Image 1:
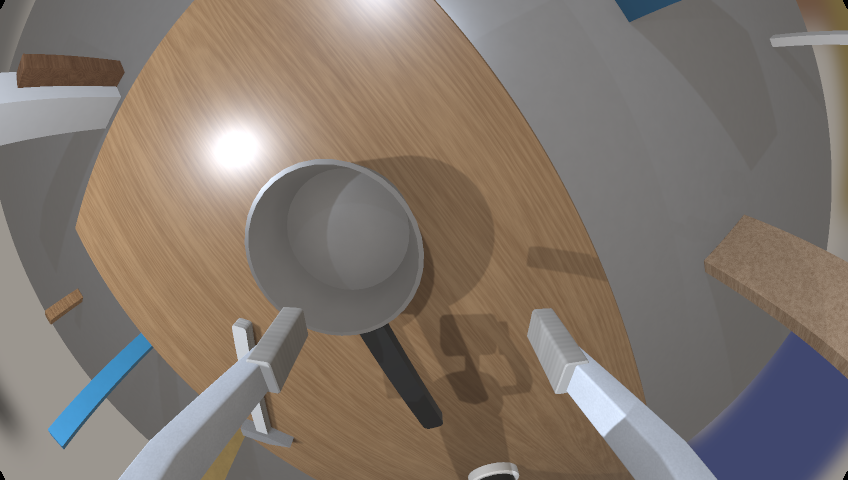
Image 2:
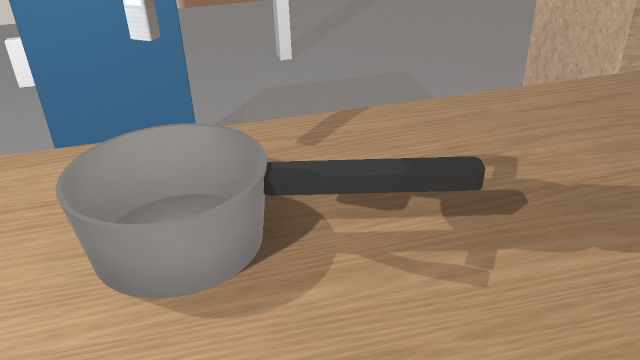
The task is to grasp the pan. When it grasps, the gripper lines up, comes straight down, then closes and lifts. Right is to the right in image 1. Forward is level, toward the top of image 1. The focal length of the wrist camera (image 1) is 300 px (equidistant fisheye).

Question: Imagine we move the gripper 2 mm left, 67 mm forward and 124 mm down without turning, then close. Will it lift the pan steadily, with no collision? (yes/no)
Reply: no
